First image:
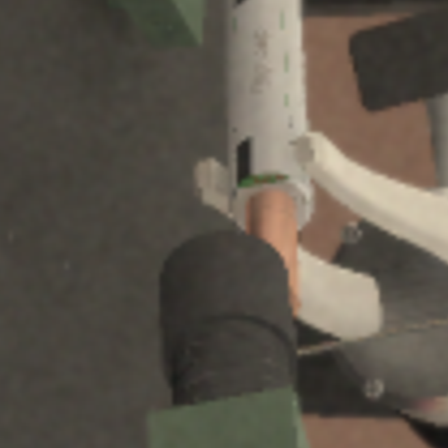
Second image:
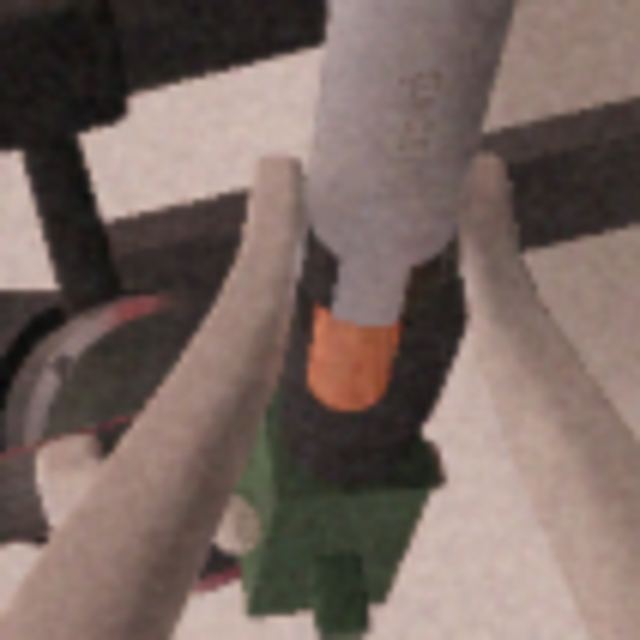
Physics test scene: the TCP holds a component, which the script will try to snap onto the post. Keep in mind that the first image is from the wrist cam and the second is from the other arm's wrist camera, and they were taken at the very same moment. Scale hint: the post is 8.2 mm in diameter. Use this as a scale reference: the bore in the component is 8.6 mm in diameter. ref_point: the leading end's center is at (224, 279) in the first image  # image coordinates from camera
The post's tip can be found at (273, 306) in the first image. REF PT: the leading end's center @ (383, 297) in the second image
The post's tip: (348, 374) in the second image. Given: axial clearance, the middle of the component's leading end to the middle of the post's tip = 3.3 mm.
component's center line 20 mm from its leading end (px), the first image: (230, 376)
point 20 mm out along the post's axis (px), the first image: (277, 401)
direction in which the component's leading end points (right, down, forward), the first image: [-0.05, -0.79, 0.61]
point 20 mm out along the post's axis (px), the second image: (332, 455)
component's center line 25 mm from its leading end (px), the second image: (352, 400)
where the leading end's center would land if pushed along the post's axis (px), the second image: (386, 282)
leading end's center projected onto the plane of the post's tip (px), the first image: (223, 264)
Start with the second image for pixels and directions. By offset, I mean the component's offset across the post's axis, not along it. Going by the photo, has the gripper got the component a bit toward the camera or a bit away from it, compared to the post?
A bit away from the camera, 11.3 mm.
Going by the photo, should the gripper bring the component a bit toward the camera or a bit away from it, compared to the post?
A bit toward the camera, 11.3 mm.
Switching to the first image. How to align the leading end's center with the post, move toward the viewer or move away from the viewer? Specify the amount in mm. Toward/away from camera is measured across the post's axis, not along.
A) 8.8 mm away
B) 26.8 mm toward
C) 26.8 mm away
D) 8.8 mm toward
A
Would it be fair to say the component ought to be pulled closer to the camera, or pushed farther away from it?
pushed
